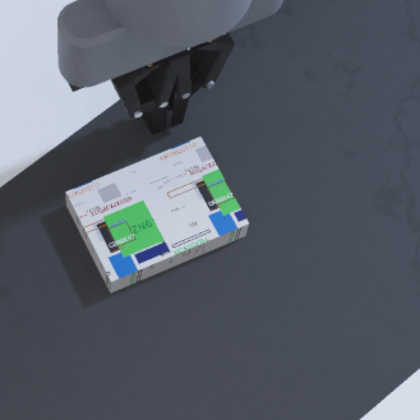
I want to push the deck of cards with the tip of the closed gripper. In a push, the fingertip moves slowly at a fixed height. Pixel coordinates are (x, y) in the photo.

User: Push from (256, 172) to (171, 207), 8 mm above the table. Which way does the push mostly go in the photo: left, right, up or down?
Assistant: left

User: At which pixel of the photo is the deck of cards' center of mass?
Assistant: (156, 214)

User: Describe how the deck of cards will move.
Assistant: It slides along with almost no turn.
